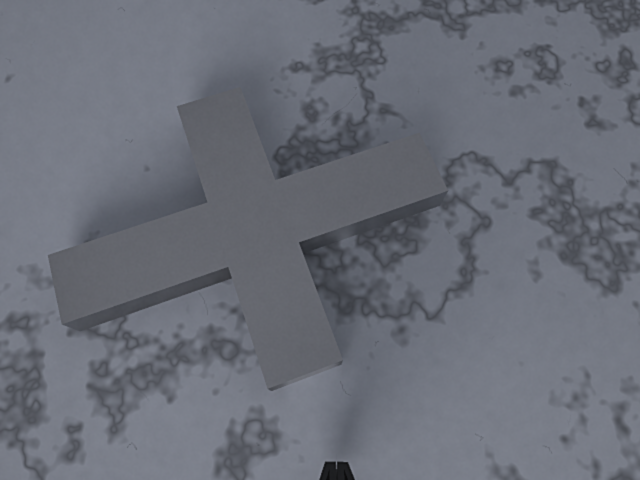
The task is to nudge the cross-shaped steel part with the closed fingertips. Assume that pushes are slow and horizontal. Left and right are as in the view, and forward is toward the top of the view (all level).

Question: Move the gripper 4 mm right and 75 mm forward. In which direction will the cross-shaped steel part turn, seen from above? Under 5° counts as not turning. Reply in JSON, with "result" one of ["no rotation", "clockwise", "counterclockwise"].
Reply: {"result": "counterclockwise"}

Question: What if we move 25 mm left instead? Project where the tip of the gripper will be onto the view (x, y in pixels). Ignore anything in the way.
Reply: [243, 472]
